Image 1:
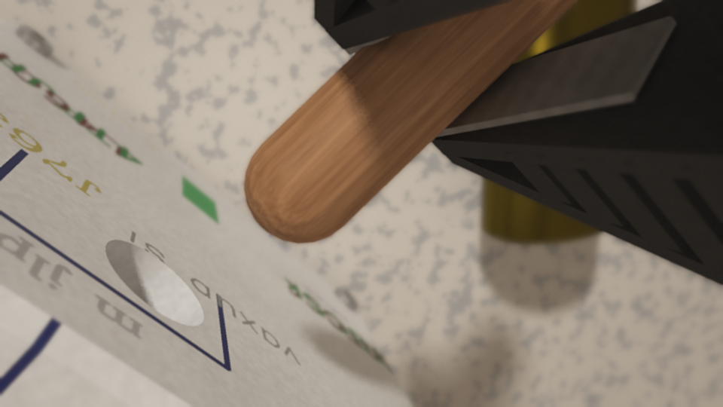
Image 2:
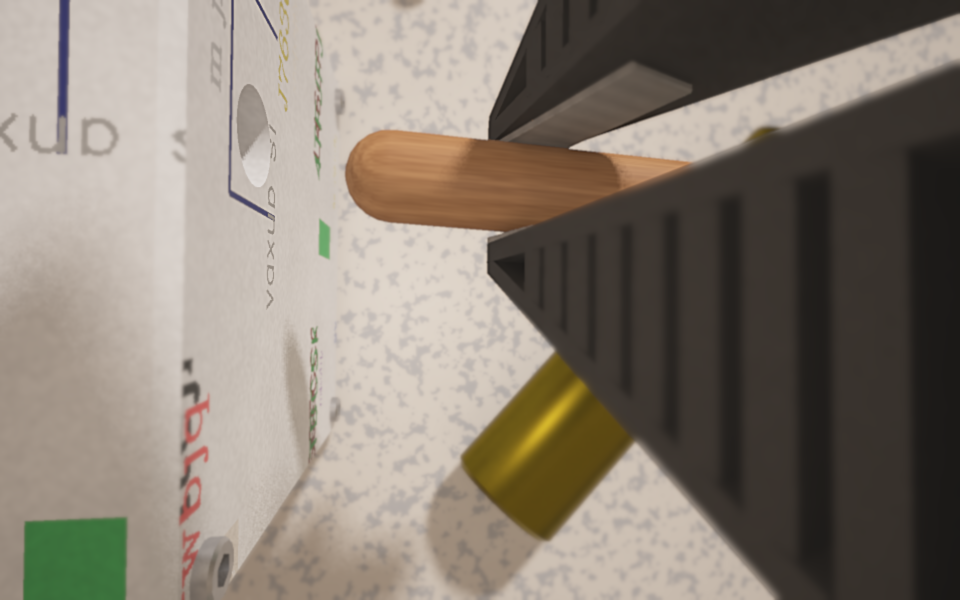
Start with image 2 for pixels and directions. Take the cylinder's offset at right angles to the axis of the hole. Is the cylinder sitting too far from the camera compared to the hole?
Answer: No
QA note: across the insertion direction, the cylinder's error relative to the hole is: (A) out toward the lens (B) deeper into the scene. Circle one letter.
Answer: A
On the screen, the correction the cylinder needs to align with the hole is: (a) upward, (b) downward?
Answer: (a) upward
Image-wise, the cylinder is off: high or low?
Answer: Low
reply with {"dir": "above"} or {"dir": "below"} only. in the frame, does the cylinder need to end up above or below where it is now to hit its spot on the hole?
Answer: {"dir": "above"}
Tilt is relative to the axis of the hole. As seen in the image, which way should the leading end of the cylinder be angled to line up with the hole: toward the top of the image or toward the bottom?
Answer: bottom
